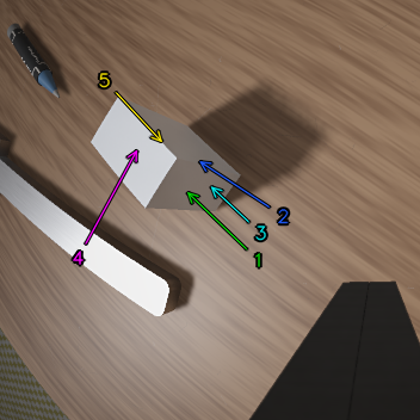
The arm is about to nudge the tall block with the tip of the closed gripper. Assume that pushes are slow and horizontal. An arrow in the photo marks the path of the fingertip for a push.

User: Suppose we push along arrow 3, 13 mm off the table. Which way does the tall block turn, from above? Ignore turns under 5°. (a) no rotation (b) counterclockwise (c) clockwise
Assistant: a
